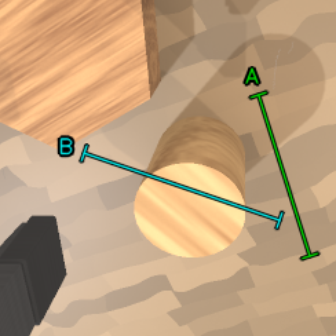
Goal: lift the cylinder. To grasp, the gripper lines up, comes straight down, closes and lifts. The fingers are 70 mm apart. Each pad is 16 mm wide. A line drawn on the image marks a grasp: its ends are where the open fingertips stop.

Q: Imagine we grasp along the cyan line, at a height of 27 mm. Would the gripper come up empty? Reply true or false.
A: false
